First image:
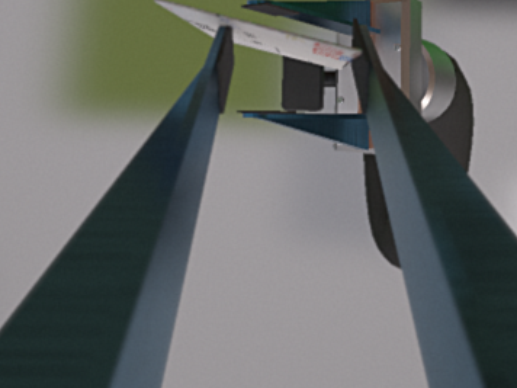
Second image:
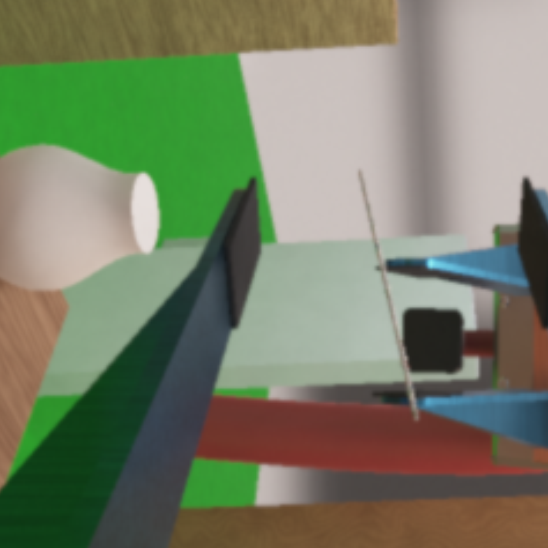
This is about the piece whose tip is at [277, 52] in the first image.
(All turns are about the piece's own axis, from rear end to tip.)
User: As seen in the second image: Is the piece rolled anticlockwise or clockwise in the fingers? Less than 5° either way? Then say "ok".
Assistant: Anticlockwise

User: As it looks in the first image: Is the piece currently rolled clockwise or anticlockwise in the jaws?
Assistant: Clockwise

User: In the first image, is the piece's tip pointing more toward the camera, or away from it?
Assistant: Away

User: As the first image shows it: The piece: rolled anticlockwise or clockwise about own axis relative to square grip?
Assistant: Clockwise

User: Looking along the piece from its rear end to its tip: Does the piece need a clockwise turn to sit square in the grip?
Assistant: No

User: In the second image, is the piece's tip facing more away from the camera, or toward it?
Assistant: Toward
